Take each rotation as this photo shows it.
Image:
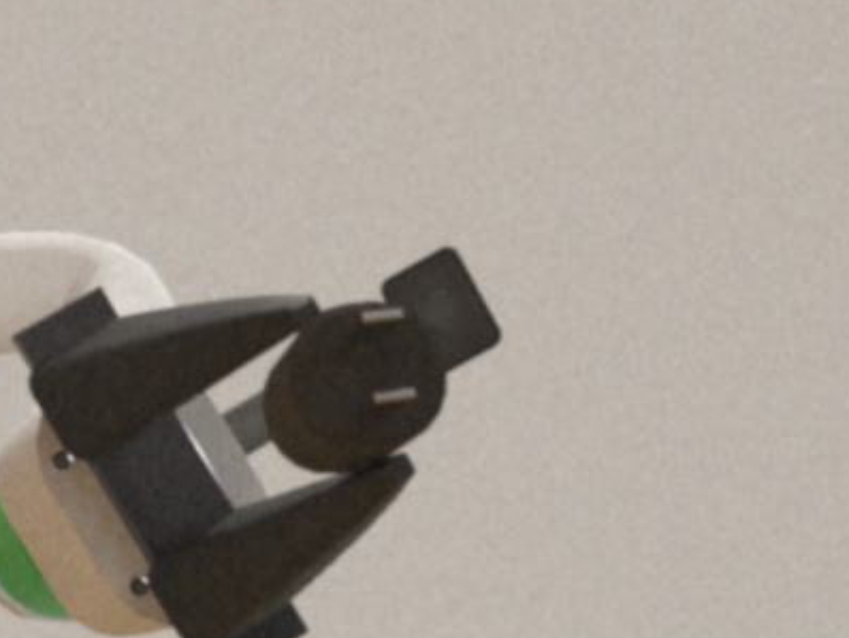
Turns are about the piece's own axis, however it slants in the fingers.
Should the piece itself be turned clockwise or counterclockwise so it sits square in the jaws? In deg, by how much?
Counterclockwise, 24°
